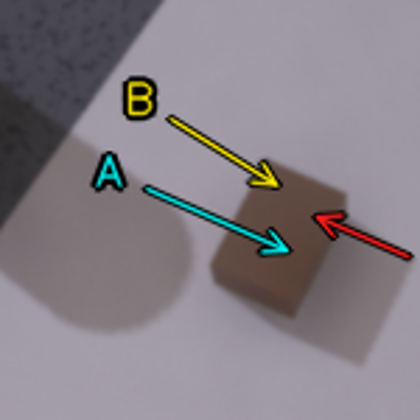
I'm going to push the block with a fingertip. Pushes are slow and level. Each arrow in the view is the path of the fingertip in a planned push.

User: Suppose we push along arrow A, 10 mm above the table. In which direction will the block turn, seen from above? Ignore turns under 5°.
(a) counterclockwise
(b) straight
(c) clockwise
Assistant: a
